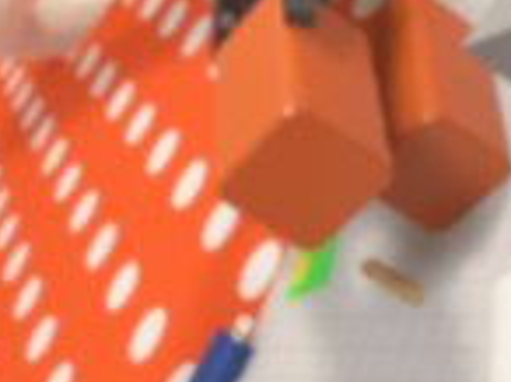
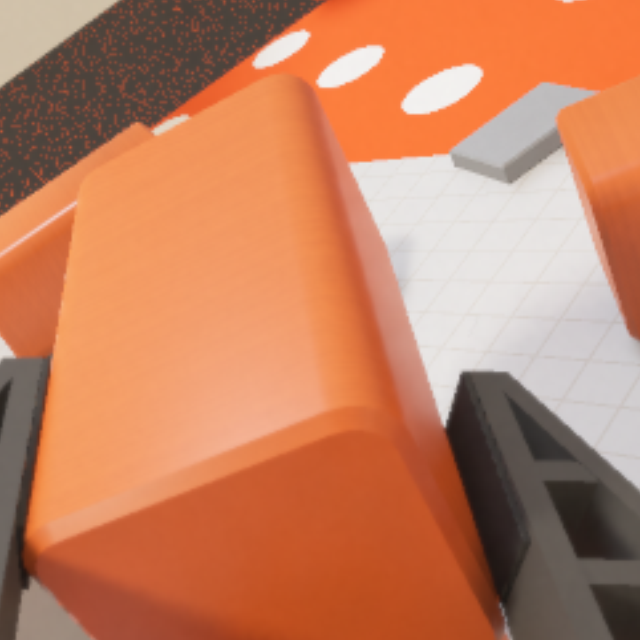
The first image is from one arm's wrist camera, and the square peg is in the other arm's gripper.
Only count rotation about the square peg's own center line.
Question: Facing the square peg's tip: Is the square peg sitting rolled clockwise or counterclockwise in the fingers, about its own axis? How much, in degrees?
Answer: Clockwise, 30.9°
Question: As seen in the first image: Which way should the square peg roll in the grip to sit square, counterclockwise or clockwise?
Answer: Counterclockwise
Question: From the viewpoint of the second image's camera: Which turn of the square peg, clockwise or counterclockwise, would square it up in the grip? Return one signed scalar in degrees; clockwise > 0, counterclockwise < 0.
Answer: +30.9
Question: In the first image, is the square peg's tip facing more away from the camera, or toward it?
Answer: Toward
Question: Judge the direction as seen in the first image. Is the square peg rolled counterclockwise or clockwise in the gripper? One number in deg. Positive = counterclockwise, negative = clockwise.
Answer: -30.9
